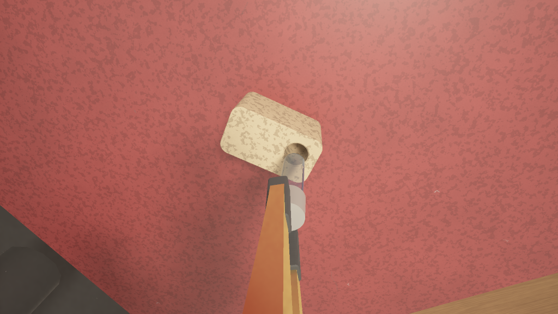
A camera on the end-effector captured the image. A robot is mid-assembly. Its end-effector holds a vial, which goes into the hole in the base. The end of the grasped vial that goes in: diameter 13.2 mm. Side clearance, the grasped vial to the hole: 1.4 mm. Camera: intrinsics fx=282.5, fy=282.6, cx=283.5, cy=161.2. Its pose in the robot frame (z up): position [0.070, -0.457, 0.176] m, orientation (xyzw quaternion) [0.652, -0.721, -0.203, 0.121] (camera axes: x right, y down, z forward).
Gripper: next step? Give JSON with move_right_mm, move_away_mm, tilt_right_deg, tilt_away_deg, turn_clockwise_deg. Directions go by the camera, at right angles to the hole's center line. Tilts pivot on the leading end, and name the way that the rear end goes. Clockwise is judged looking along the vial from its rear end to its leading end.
{"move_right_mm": 0.5, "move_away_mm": 0.6, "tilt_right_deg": 0, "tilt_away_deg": 0, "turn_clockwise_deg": 0}
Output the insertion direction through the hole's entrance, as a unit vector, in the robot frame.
[0.00, 0.00, -1.00]
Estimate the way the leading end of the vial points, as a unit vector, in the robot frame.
[0.00, 0.00, -1.00]
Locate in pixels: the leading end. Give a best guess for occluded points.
(294, 162)
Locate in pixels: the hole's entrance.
(295, 154)
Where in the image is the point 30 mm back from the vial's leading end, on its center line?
(291, 188)
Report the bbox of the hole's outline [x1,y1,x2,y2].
[283, 143, 308, 165]
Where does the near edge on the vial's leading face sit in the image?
(295, 153)
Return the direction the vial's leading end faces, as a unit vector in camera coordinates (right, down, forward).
[0.09, -0.45, 0.89]
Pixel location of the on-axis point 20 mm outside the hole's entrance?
(294, 169)
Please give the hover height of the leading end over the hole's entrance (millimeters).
11.8 mm
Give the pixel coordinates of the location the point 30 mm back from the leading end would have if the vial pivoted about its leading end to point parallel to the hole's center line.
(290, 188)
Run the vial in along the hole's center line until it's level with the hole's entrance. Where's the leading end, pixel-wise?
(295, 154)
